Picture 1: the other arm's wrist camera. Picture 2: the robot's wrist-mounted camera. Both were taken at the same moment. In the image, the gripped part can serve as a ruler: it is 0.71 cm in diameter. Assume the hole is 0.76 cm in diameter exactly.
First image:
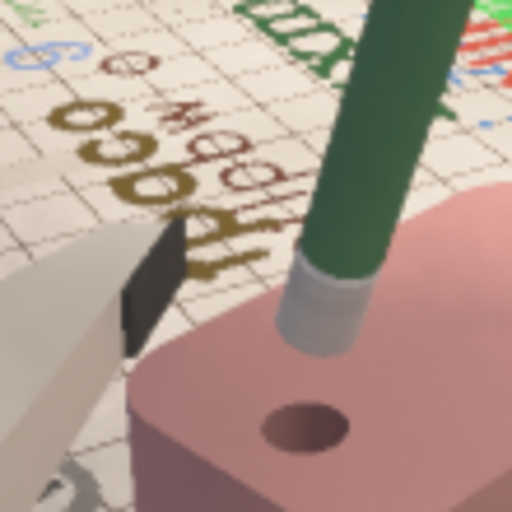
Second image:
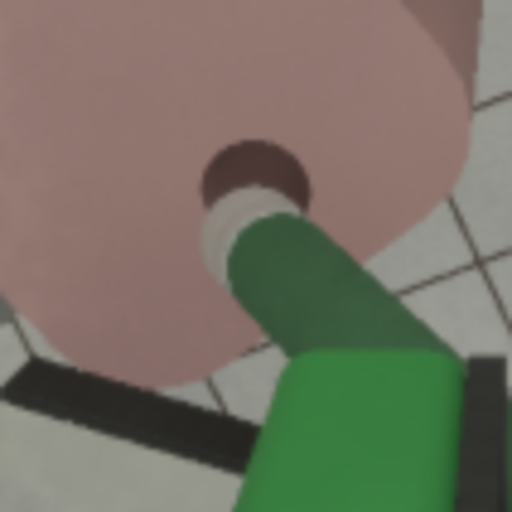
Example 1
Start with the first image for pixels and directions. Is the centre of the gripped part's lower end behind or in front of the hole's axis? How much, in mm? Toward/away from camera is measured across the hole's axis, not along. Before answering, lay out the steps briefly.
The first image: leading end at [314, 332], hole at [305, 427]
The second image: leading end at [250, 236], hole at [256, 191]
Let g be the gap along the axis, d the offset away from the first image's camera, and s the offset to the right in the first image
s ≈ 0.9 mm
In the first image it looks 7.8 mm out along the axis: 0.81 g + 0.59 d = 7.8
In the second image it looks 0.3 mm across the axis (right is positive): -0.99 d - 0.16 s = 0.3
Solving: g = 10.0 mm, d = -0.4 mm
So: In front, 0.4 mm
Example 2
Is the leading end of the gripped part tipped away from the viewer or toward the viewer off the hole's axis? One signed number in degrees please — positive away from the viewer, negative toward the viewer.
16
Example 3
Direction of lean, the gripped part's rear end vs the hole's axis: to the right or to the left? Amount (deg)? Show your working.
Leading end at [314, 332]
30 mm back along its center line: [402, 63]
If it were straight, that would be at [309, 0]
The difference has a component of 89.3 px to the right
At about 13.42 px/mm, that's 89.3 / 13.42 = 6.7 mm
Its rear end leans asin(6.7 / 30) = 13° that way, so its leading end points to the left
So: Right, 13°
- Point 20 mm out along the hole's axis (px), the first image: [301, 226]
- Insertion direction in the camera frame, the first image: [-0.03, 0.89, 0.45]
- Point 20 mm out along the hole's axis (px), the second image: [229, 311]
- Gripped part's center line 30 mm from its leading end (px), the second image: [346, 333]
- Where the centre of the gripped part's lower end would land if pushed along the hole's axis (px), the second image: [263, 179]
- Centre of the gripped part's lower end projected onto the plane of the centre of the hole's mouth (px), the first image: [316, 430]
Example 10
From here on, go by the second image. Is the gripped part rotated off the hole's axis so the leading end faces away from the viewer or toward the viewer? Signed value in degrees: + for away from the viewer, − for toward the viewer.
16
